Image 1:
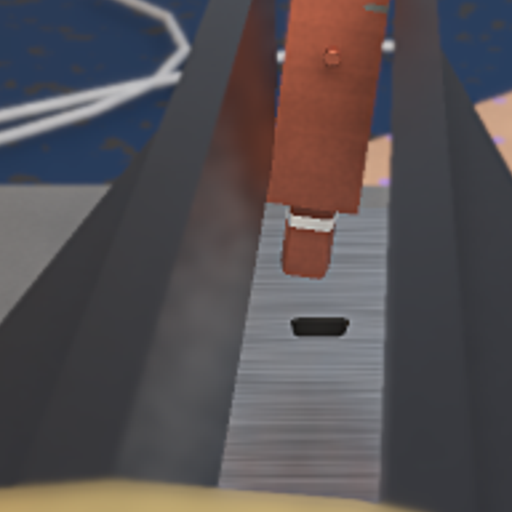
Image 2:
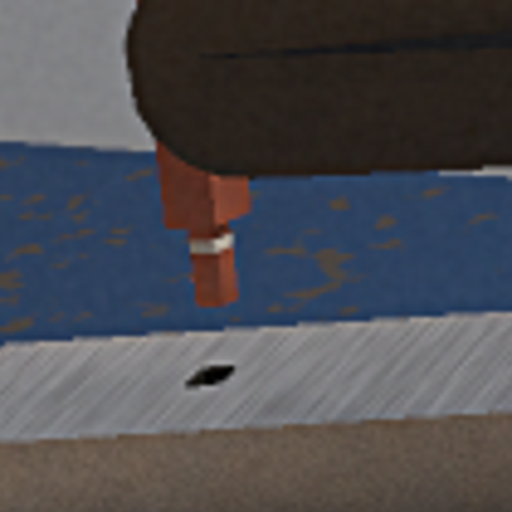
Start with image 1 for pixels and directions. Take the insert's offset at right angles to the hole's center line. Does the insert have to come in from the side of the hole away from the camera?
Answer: No
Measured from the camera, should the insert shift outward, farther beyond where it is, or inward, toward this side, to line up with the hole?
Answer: Outward
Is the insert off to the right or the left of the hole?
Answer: It's off to the left.
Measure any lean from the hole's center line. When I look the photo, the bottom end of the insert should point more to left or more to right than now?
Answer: right
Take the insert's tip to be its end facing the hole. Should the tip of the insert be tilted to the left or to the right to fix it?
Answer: The tip should be tilted to the right.
